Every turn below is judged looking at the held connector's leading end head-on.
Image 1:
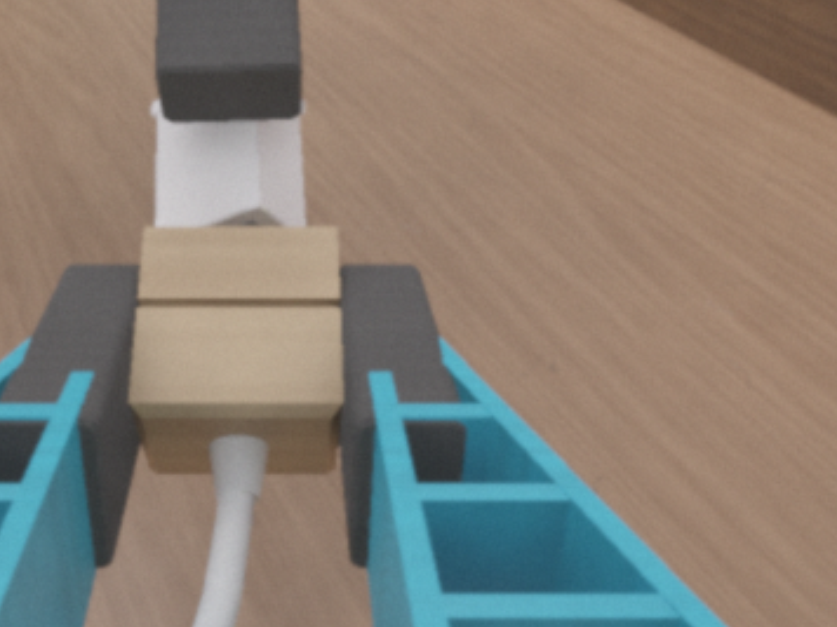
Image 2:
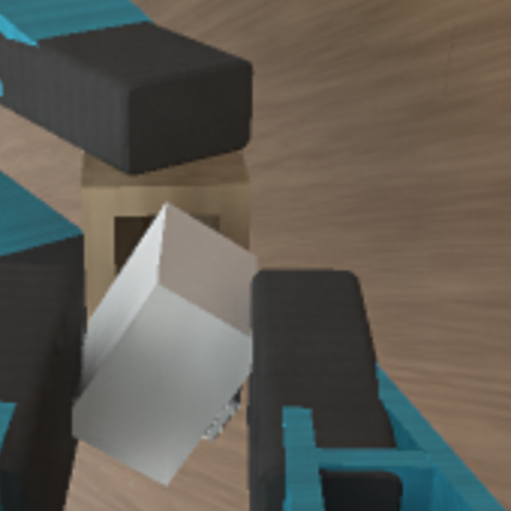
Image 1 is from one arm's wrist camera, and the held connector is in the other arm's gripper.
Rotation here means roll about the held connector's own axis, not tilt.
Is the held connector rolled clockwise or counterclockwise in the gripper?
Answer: Counterclockwise
